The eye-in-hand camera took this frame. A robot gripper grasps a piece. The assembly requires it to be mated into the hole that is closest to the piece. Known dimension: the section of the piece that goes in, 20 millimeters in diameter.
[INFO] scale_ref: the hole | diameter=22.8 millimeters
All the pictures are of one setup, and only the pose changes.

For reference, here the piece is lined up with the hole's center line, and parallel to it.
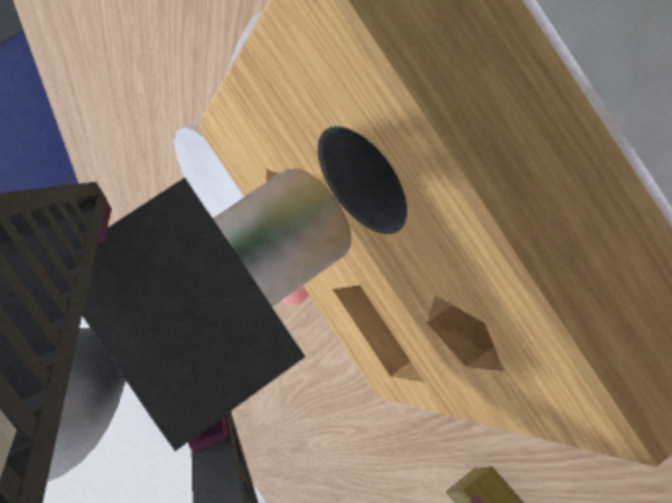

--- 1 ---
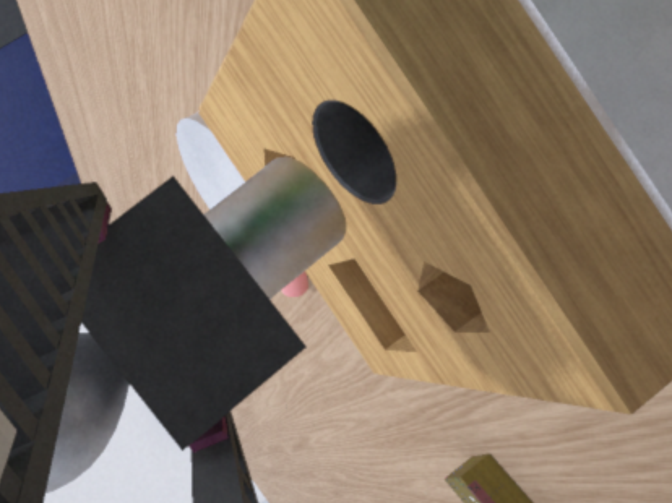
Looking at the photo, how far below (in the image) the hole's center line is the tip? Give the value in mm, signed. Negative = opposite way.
3
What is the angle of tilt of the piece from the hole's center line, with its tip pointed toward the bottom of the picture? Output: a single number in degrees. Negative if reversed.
-4
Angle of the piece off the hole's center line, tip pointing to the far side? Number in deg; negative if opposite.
-1
